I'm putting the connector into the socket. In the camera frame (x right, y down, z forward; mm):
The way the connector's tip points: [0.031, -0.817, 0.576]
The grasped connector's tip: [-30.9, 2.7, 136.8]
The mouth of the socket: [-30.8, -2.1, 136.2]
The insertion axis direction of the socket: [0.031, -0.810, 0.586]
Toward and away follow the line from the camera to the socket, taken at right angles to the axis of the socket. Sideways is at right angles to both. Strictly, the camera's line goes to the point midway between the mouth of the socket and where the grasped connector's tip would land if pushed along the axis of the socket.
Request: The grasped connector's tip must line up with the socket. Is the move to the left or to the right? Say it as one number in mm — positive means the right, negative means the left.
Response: -1.0
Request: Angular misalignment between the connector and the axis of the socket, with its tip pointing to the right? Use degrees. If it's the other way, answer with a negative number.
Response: -0.2
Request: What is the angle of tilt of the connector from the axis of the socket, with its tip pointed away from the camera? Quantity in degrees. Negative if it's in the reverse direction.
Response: -0.7
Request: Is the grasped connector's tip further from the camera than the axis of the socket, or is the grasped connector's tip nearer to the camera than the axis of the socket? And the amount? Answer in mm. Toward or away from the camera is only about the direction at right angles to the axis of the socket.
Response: 3.2 mm further
